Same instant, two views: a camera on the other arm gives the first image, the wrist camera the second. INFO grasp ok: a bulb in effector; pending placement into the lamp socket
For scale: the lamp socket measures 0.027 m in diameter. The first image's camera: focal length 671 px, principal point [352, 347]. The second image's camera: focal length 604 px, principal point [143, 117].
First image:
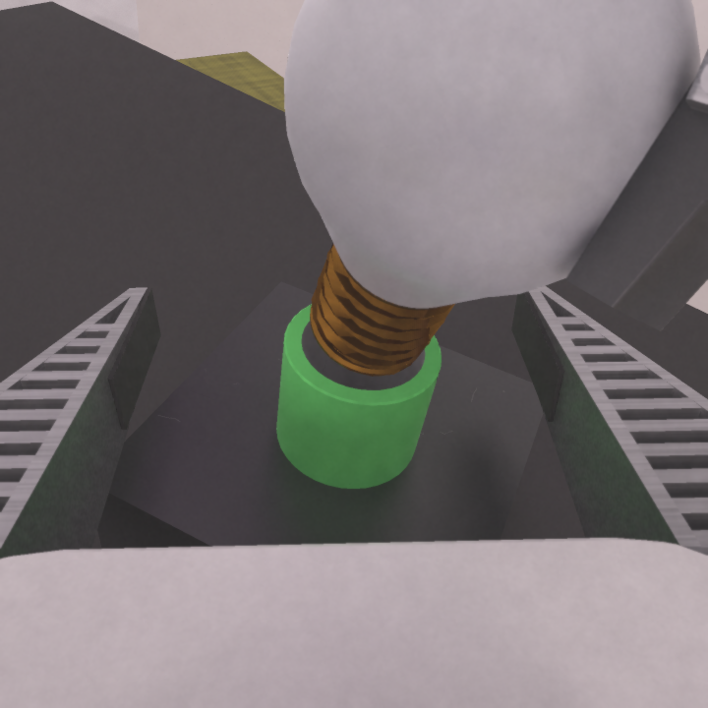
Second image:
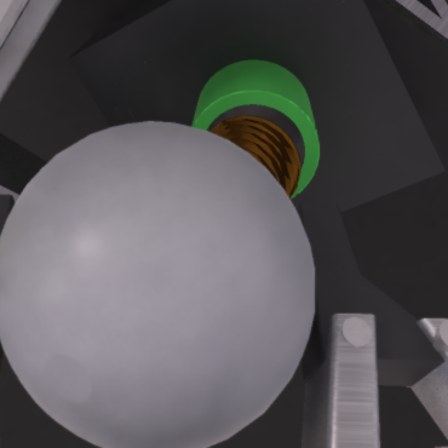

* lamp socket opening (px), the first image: [363, 344]
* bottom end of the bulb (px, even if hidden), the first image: [367, 325]
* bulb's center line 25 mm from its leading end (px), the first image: [404, 250]
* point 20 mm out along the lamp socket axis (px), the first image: [378, 270]
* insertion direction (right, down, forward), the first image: [-0.13, 0.73, 0.67]
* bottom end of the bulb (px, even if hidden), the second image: [252, 161]
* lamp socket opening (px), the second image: [252, 152]
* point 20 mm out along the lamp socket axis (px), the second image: [252, 187]
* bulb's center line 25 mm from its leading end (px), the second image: [218, 200]
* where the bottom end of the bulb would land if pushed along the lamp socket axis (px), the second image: [252, 152]
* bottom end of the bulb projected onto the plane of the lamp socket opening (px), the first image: [363, 344]

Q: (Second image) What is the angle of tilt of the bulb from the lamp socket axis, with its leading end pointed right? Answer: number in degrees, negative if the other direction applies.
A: 17

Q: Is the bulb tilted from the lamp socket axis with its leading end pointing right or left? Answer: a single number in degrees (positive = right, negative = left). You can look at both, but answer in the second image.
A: 17

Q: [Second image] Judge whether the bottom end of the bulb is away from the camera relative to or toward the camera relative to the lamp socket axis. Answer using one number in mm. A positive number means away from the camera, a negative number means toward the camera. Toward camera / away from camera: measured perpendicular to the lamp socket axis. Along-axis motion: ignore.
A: -0.1

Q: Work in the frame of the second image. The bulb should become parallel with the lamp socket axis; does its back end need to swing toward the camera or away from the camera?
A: away

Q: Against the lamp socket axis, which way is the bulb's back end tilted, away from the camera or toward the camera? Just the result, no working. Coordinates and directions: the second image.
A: toward
